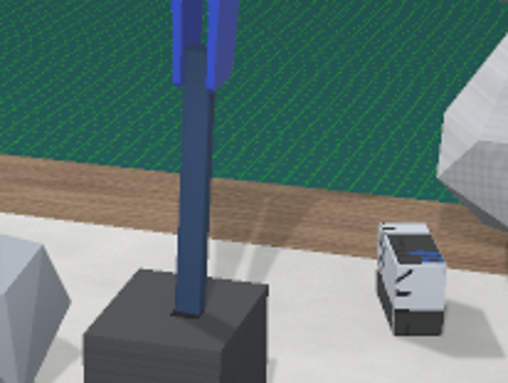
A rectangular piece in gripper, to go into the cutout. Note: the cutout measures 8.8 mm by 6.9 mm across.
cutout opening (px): [187, 313]
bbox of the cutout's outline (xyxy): [168, 306, 205, 319]
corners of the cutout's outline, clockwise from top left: [176, 306], [205, 310], [198, 319], [168, 316]
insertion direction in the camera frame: [-0.06, 0.95, 0.32]
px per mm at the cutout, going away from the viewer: 1.5
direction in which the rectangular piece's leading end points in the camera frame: [-0.10, 0.94, 0.34]
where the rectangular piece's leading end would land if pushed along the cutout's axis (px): [190, 313]
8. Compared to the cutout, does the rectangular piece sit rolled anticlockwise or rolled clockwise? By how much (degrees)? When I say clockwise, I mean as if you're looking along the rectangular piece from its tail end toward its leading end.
Hard to tell from this view: probably between 8 degrees clockwise and 35 degrees anticlockwise. I'd look again from closer, or from another side.
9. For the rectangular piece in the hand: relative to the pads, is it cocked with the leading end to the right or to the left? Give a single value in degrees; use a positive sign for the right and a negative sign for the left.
0
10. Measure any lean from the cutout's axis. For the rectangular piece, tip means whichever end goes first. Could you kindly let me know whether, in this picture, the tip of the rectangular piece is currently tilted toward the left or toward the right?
The tip is tilted toward the left.
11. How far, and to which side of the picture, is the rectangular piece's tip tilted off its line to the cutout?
2° to the left
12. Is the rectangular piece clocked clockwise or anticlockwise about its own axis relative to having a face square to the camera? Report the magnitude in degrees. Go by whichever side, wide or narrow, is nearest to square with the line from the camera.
Can't tell exactly from this view: somewhere between 44 degrees clockwise and 1 degree clockwise. A closer look or another angle would help.
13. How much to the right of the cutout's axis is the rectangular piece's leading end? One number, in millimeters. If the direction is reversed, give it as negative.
0.8
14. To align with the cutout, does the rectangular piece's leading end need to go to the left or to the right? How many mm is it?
0.8 mm left
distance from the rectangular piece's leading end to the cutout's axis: 0.8 mm
